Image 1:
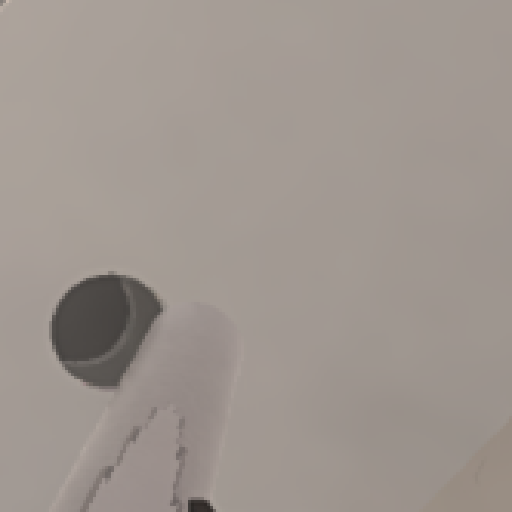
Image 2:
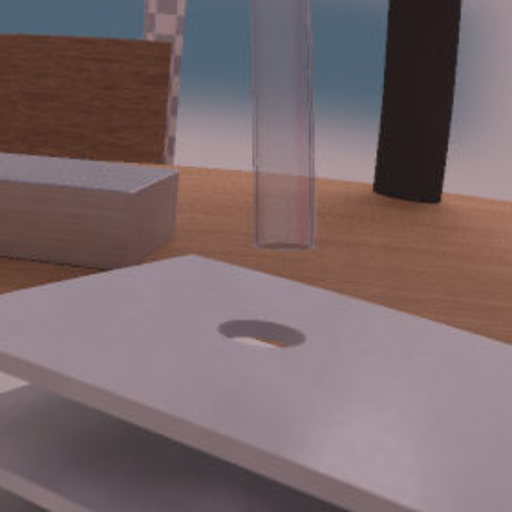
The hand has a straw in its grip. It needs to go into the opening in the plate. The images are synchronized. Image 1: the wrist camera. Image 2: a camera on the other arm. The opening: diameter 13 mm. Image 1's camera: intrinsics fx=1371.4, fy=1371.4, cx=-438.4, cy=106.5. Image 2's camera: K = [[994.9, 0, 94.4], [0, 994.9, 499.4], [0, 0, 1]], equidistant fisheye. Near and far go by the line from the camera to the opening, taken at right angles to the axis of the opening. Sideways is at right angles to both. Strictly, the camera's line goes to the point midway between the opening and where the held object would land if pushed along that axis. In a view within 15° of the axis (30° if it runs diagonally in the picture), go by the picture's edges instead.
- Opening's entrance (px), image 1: x=112, y=332
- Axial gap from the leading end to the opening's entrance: 14.0 mm
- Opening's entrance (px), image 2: x=261, y=333
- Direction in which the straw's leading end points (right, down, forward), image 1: [0.48, -0.04, 0.88]
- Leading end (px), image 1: x=195, y=345
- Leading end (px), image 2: x=284, y=246
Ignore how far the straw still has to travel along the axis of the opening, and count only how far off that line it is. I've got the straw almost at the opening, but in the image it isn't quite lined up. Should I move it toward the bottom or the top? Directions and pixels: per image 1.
bottom
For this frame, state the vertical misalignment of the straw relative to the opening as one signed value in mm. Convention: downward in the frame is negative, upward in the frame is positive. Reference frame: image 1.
+3.1 mm
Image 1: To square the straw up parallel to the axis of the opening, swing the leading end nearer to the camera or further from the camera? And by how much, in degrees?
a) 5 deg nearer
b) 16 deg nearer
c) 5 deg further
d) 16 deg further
b
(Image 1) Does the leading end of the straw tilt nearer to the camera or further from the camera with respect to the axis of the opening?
Further
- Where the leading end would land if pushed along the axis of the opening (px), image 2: x=272, y=343
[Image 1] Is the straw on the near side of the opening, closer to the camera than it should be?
No
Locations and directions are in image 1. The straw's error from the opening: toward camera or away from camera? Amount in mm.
Away from camera, 3.5 mm.
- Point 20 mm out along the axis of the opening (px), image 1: x=163, y=364
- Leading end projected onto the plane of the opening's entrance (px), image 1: x=156, y=324
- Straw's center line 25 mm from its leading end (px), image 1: x=172, y=404
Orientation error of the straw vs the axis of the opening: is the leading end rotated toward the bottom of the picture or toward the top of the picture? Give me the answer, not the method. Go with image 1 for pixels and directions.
Up
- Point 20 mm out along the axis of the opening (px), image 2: x=277, y=197
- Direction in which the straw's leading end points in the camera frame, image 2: [-0.01, 0.99, 0.12]
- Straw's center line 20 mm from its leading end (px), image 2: x=282, y=105
